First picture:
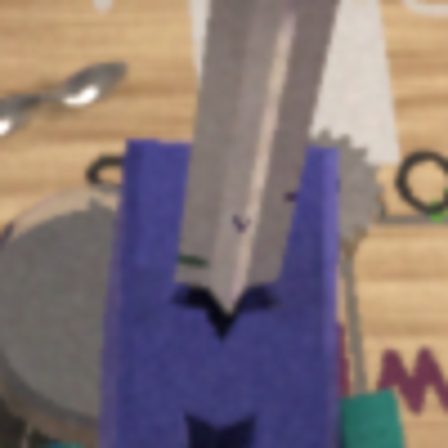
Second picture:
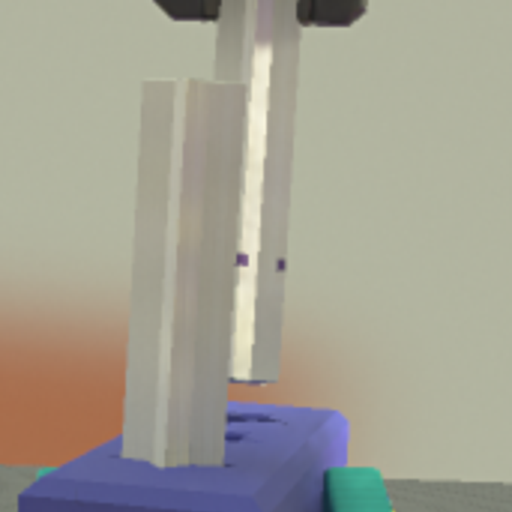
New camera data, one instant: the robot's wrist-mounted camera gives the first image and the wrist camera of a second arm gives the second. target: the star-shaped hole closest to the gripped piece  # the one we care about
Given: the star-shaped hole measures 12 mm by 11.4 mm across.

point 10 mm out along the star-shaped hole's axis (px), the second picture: [241, 336]
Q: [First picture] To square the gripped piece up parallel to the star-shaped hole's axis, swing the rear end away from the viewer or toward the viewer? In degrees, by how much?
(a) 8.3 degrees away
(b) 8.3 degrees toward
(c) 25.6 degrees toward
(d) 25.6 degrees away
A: b
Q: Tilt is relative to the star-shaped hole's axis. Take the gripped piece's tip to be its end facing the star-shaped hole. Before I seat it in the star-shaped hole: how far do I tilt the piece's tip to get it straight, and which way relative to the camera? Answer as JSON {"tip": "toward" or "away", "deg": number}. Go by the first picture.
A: {"tip": "away", "deg": 8.3}
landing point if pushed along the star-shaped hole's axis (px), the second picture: [235, 416]
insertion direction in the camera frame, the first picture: [0.01, 0.29, 0.96]
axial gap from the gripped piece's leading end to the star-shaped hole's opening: 4.3 mm
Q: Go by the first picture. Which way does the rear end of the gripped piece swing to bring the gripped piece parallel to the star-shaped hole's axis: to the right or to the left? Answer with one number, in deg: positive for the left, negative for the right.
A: -3.3
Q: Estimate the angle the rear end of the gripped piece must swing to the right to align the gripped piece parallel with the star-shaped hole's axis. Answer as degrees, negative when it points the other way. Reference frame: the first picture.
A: 3.3
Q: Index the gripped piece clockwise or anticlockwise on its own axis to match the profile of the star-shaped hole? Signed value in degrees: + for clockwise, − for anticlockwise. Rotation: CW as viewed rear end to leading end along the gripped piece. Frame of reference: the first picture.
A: 2.9
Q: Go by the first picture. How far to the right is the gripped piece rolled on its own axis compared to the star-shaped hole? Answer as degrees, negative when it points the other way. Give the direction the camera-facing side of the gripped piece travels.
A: 2.9
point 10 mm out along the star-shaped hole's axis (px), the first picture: [233, 244]
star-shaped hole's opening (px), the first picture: [222, 285]
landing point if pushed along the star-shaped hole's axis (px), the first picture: [220, 284]
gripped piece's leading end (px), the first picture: [225, 267]
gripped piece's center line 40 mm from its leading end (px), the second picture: [257, 66]
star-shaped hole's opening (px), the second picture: [236, 416]
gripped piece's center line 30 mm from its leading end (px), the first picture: [257, 76]
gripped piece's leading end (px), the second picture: [237, 382]
